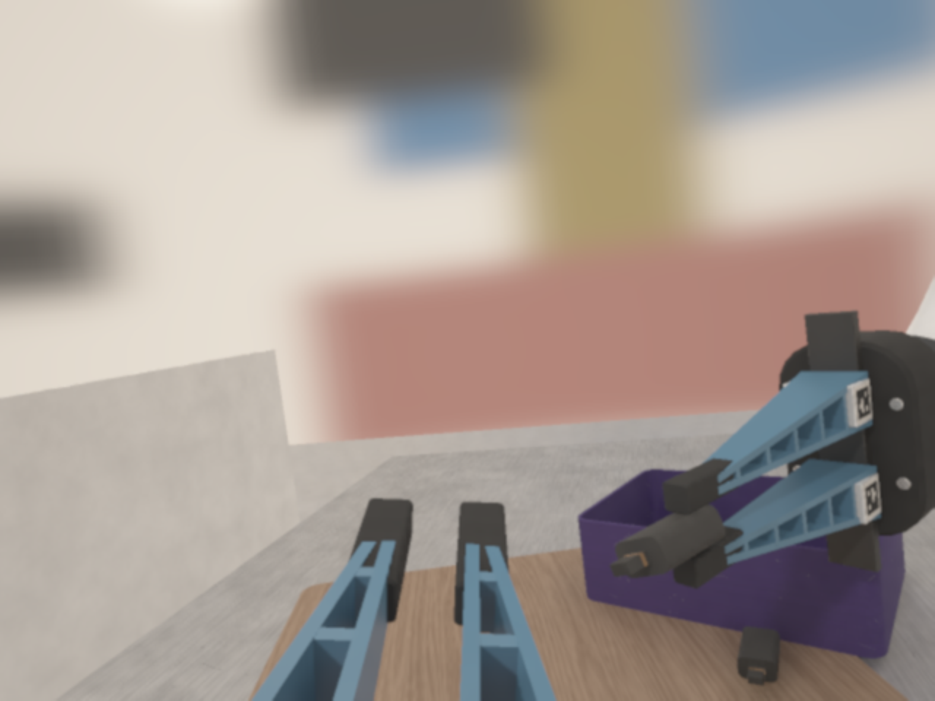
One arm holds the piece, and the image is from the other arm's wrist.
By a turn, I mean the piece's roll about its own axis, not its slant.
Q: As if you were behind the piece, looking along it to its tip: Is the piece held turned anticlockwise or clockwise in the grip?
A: Clockwise

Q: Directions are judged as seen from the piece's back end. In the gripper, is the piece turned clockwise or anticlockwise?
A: Clockwise
